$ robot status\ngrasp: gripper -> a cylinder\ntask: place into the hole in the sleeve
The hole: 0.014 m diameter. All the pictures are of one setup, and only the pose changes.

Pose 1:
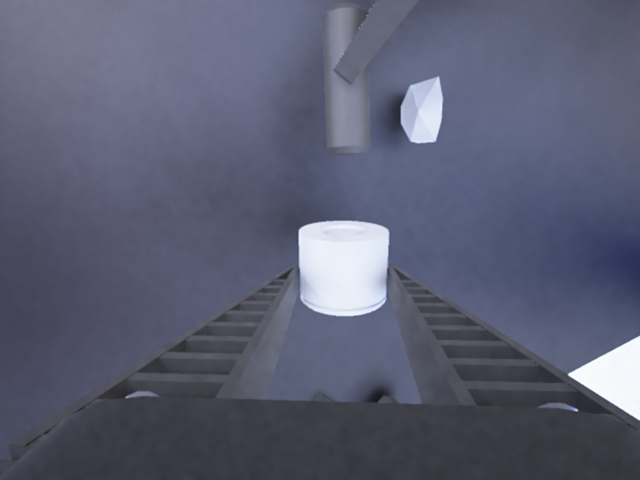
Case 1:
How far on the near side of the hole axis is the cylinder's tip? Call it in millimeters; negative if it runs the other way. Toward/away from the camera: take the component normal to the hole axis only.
-1.5
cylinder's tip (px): [348, 153]
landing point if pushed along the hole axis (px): [347, 229]

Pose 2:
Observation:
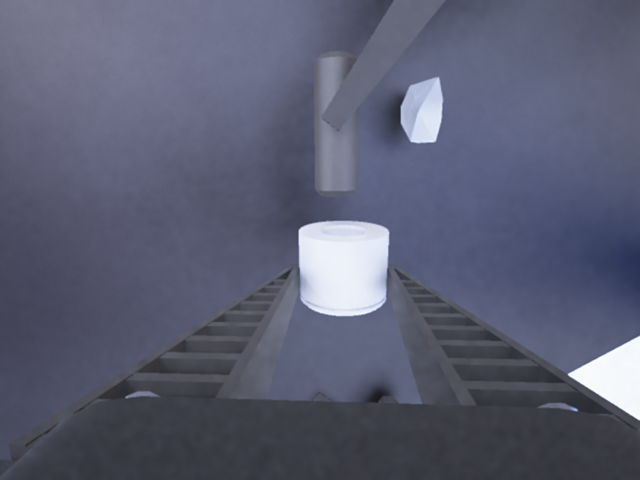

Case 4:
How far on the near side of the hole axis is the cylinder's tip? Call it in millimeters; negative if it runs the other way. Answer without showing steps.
+0.3
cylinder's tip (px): [336, 195]
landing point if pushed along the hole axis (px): [336, 230]

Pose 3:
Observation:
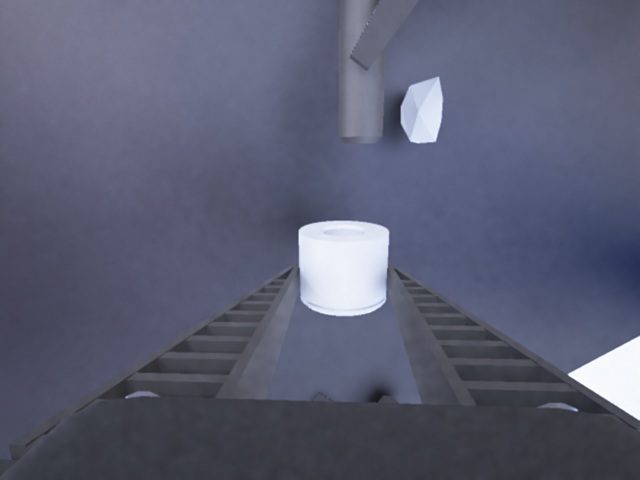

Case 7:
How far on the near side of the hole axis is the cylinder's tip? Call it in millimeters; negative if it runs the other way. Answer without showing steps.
-2.4
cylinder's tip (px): [360, 143]
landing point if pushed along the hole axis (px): [358, 228]

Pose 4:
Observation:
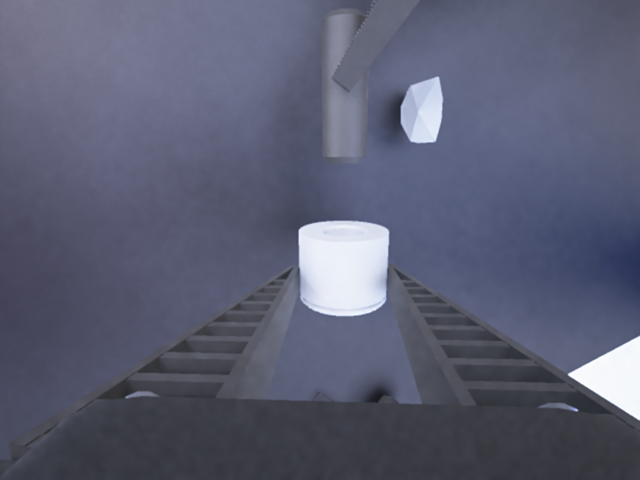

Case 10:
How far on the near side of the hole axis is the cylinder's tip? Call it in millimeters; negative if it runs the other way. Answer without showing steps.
+0.1
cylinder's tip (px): [344, 162]
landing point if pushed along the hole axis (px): [343, 230]

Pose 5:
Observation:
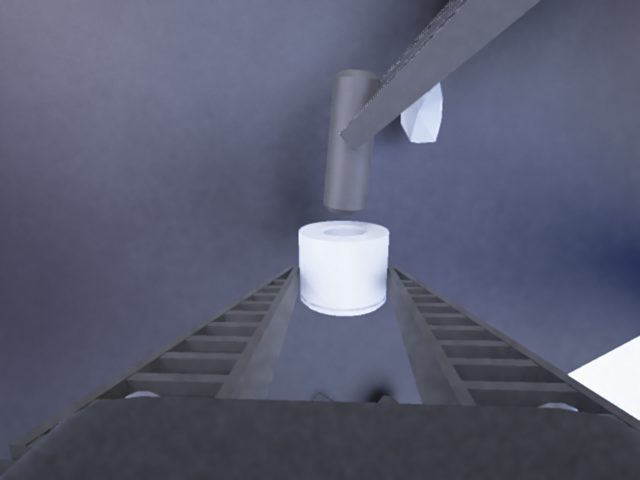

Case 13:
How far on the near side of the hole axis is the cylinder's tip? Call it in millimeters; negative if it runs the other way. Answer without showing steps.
0.0
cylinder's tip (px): [343, 211]
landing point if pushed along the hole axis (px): [343, 230]

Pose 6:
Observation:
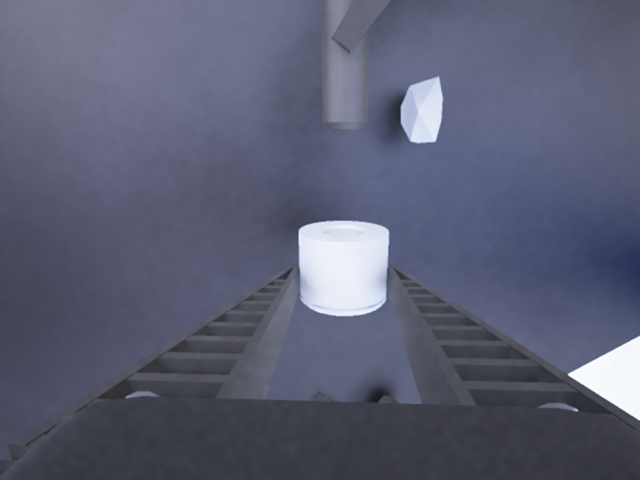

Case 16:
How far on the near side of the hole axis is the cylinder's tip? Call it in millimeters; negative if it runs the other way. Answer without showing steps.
0.0
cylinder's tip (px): [344, 129]
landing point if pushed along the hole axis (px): [343, 230]

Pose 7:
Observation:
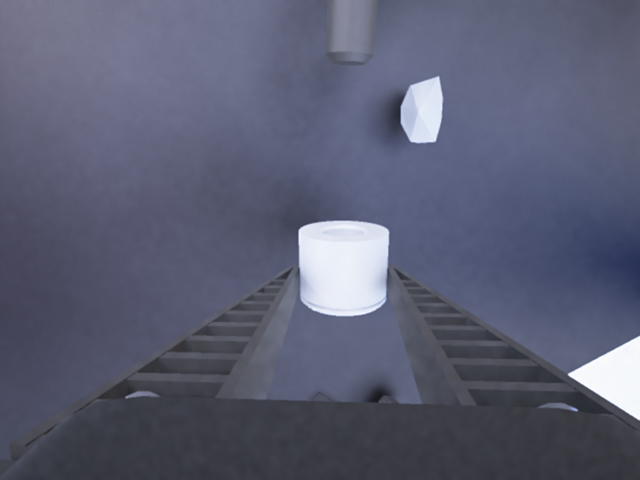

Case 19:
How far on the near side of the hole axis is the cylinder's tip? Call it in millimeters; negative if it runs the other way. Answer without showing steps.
+2.9
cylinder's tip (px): [348, 63]
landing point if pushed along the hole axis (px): [346, 232]

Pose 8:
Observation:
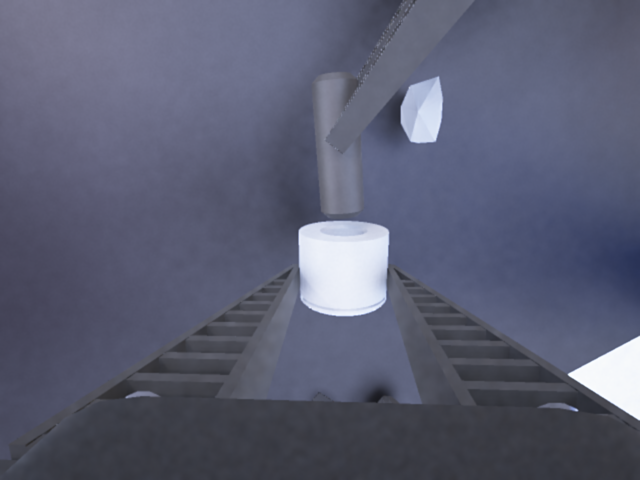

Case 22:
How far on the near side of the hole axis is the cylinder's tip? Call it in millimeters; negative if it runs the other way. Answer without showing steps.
+2.5
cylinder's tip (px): [342, 215]
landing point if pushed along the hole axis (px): [342, 232]
